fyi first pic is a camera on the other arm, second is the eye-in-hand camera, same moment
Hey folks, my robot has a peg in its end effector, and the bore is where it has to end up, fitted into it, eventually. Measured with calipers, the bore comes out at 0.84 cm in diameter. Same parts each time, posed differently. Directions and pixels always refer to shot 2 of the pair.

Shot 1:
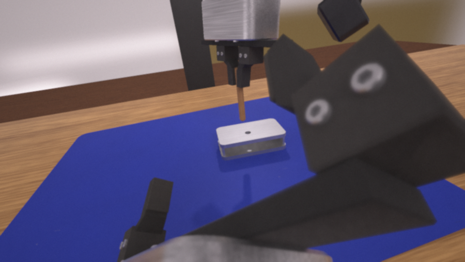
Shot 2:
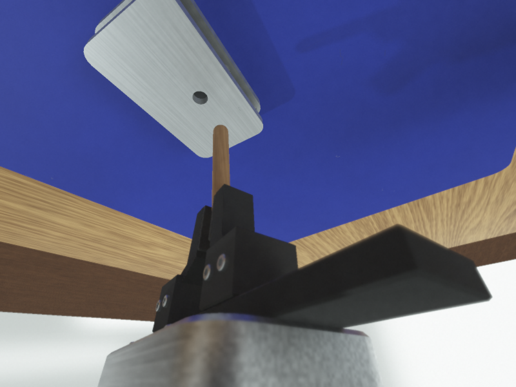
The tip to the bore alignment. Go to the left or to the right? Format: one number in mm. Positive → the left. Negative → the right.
11
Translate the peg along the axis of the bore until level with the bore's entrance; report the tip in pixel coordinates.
(220, 99)
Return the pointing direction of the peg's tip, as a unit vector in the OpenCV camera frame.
[-0.09, -0.83, 0.55]

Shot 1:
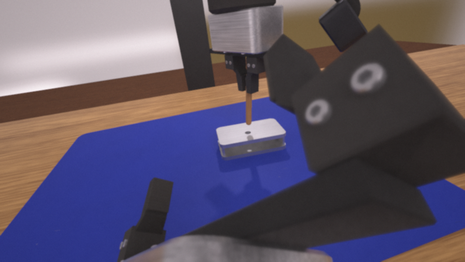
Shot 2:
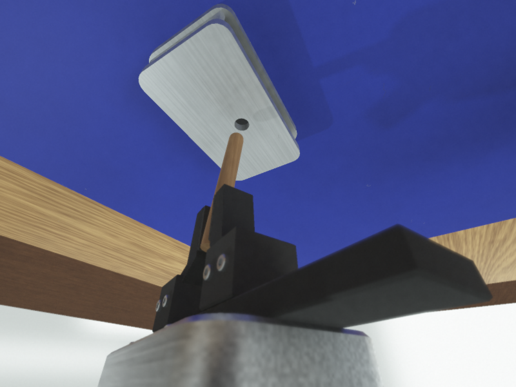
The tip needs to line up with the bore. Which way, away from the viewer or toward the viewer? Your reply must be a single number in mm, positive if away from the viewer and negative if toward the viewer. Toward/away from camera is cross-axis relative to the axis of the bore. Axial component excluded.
1
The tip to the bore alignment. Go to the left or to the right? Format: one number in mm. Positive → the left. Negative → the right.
-2
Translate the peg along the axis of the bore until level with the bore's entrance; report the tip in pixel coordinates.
(238, 122)
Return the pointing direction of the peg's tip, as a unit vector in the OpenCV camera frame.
[0.09, -0.76, 0.65]

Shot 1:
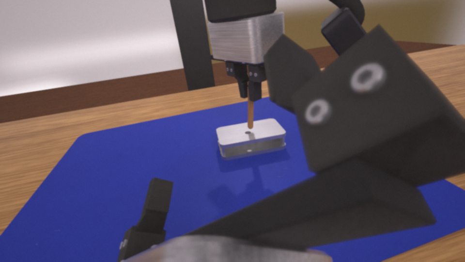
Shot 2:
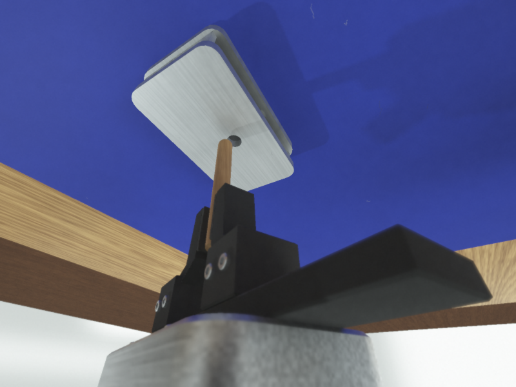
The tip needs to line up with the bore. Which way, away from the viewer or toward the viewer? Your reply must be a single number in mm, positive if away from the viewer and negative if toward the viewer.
2
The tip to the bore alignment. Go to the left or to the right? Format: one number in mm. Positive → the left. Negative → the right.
-5
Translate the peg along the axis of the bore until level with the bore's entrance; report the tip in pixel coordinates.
(226, 137)
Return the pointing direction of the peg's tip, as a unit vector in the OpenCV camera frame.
[-0.04, -0.71, 0.70]

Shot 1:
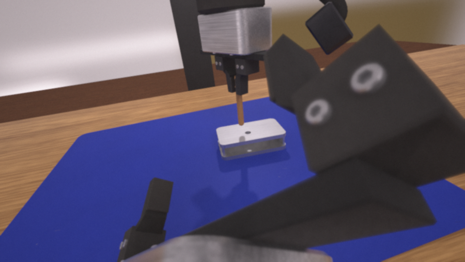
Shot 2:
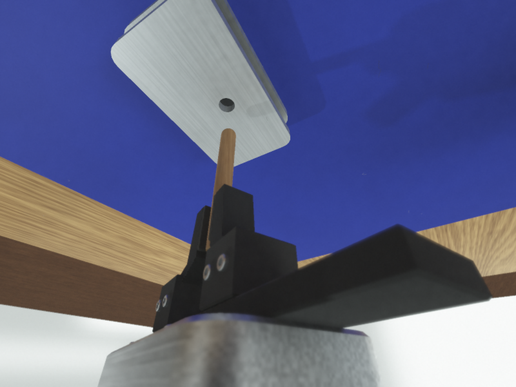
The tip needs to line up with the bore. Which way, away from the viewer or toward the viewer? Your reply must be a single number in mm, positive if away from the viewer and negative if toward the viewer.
-8
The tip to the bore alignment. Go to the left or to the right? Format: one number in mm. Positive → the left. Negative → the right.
2
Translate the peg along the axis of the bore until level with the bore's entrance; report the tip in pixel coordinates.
(230, 118)
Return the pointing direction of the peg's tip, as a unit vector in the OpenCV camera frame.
[0.00, -0.80, 0.60]
